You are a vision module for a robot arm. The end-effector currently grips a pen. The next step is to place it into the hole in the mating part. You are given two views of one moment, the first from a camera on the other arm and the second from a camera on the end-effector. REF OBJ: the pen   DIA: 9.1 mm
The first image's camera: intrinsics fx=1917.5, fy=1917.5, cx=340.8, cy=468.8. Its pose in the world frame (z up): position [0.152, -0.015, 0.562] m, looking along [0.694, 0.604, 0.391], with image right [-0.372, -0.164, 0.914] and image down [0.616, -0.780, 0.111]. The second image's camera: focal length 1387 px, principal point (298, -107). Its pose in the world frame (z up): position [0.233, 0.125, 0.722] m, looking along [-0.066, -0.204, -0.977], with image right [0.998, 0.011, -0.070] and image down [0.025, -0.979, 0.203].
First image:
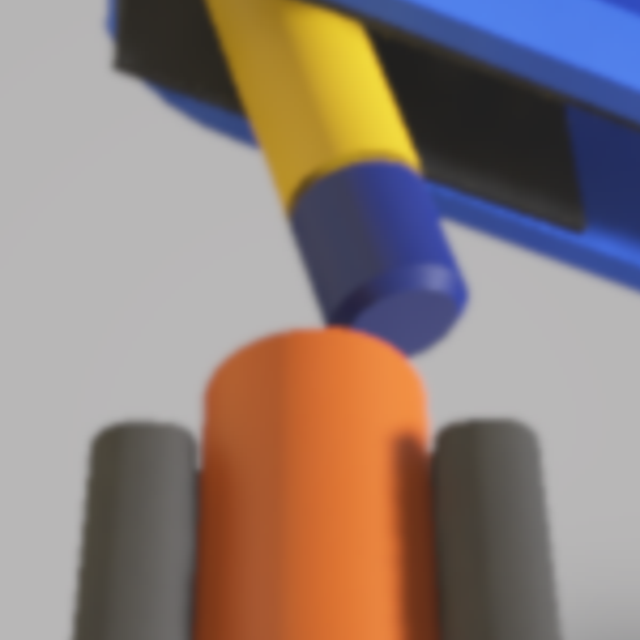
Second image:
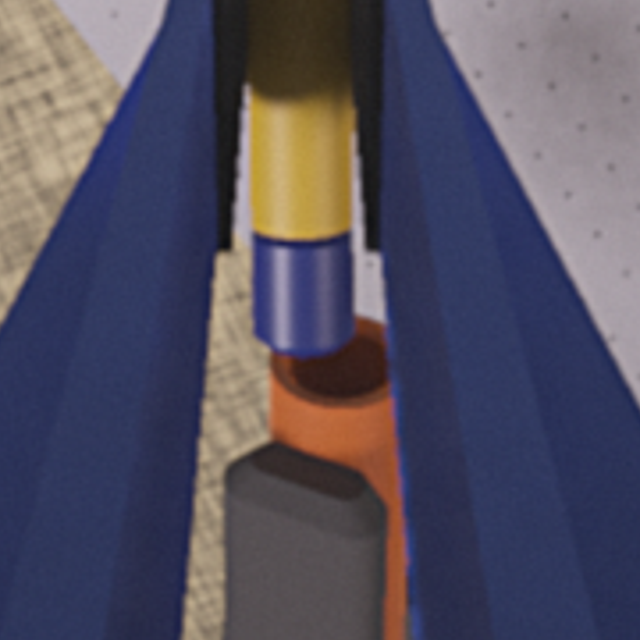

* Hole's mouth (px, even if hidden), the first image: (314, 407)
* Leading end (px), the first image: (403, 326)
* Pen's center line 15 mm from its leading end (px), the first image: (334, 149)
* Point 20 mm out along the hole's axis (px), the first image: (312, 187)
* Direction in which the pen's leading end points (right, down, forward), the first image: [0.28, 0.81, -0.52]
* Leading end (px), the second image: (303, 340)
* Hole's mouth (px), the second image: (340, 358)
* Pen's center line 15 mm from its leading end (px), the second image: (301, 172)
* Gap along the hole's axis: 5.6 mm
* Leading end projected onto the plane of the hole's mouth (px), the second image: (303, 391)
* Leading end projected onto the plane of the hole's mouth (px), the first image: (407, 393)
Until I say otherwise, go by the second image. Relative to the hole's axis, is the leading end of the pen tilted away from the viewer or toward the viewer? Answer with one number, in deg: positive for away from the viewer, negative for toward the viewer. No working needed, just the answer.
-18
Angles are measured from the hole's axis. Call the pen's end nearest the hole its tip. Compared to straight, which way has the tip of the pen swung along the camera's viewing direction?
Toward the camera
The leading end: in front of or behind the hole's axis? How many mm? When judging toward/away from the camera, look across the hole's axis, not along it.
4.5 mm in front
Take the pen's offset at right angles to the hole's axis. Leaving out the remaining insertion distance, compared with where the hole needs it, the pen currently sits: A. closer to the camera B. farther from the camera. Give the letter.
A
